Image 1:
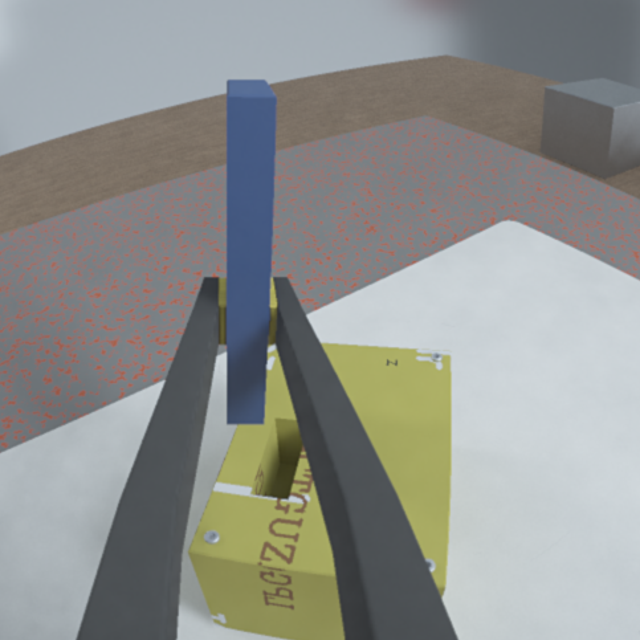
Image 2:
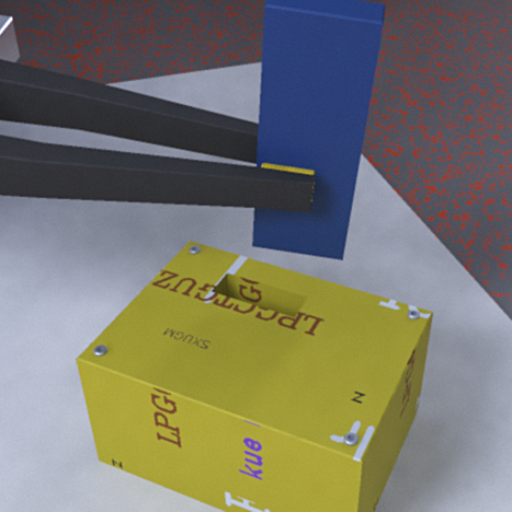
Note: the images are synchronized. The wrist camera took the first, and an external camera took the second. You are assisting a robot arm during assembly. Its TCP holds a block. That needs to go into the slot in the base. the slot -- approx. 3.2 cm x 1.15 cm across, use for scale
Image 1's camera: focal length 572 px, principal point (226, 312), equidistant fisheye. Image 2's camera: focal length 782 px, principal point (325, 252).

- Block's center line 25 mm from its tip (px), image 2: (305, 189)
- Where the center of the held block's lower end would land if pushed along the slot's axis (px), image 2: (298, 281)
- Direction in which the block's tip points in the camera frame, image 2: [-0.10, 0.70, 0.71]
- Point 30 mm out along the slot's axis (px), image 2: (258, 224)
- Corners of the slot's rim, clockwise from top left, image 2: (227, 272), (308, 297), (294, 317), (211, 291)
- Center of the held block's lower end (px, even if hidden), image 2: (299, 243)
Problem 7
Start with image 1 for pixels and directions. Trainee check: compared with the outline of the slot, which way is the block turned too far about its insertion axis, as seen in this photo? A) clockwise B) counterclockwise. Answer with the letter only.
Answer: B
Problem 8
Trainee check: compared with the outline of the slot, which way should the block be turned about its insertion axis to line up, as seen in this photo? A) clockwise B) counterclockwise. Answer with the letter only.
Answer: A
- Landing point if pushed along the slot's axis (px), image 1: (249, 430)
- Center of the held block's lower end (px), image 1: (244, 392)
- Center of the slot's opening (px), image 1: (281, 456)
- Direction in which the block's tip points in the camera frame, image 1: [0.00, 0.87, 0.49]
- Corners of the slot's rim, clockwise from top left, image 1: (274, 417), (309, 421), (288, 500), (249, 494)
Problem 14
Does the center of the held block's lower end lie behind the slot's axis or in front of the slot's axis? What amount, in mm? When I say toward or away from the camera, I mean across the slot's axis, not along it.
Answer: Behind, 13 mm
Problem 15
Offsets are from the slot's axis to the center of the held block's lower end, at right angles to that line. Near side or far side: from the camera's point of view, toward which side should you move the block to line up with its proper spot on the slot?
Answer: Near side
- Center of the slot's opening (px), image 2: (259, 294)
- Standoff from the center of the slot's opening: 17 mm
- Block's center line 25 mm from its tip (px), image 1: (245, 321)
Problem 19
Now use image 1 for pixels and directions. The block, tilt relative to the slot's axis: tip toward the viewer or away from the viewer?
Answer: Toward
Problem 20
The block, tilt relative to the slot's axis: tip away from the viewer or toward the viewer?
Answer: Toward
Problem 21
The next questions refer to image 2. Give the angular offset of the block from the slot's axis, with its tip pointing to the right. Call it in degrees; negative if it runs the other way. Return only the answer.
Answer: -4
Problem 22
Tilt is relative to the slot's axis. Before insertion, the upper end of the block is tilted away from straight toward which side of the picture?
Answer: Right
